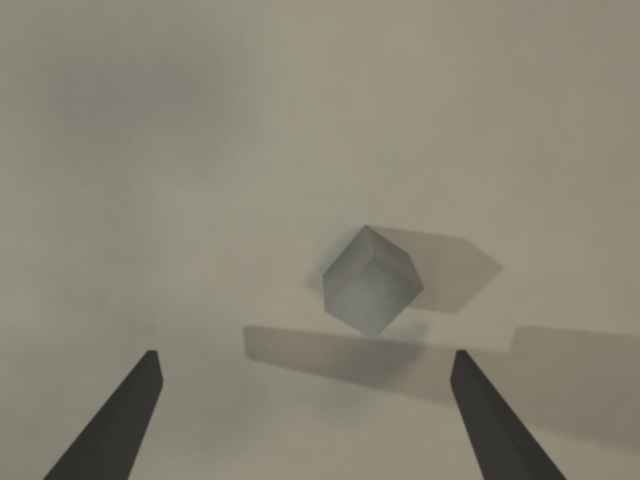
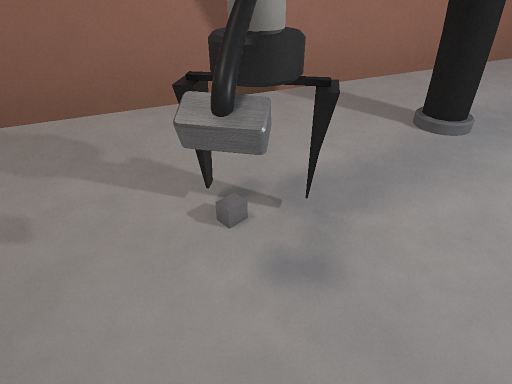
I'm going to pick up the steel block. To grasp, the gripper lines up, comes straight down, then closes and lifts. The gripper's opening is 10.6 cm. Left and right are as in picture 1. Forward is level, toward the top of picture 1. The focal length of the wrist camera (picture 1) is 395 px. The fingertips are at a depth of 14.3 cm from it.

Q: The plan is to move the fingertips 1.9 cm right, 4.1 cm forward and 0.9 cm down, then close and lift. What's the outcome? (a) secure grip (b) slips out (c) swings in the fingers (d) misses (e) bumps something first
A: a
